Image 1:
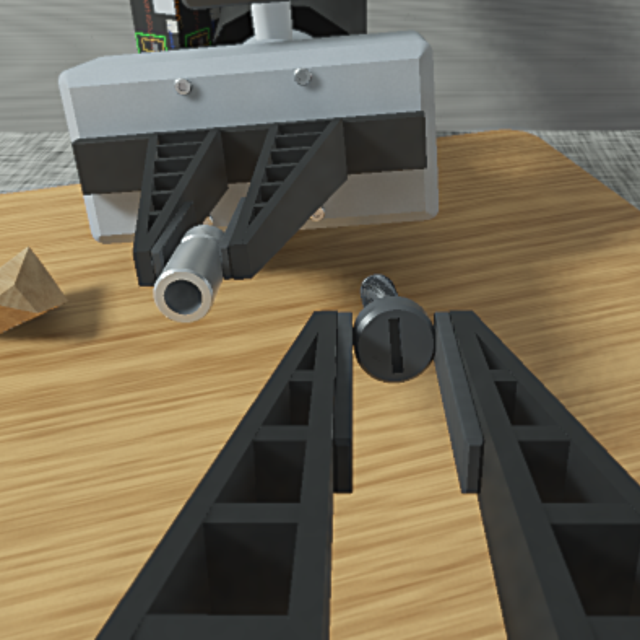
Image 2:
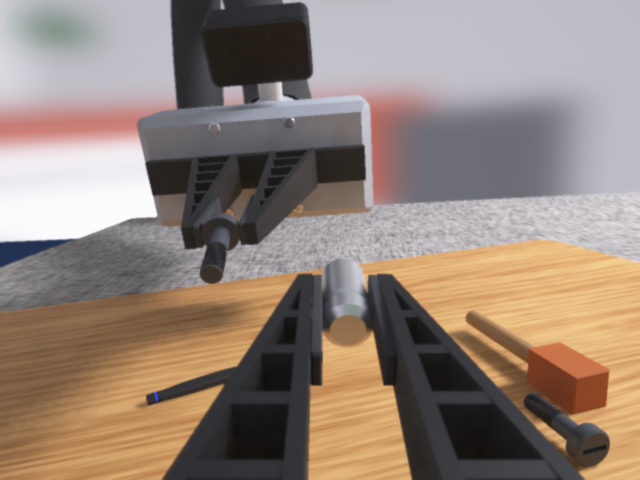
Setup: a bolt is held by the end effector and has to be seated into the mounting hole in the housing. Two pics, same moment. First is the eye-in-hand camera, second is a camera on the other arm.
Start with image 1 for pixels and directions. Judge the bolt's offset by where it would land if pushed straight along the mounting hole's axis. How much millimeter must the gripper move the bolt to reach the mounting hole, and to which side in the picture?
31.8 mm to the left

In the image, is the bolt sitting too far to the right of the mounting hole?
Yes

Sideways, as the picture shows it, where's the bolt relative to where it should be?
Too far right

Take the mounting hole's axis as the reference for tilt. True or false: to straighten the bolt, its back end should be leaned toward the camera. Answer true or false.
false

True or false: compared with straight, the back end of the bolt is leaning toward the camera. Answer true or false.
true

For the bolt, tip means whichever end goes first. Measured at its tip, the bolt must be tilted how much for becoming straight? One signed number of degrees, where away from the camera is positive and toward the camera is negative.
-8°

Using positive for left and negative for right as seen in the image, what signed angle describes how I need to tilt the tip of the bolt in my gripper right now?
-2°

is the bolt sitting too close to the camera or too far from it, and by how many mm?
too close to the camera, 9.7 mm

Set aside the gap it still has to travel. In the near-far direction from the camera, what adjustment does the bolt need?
Move it farther from the camera.
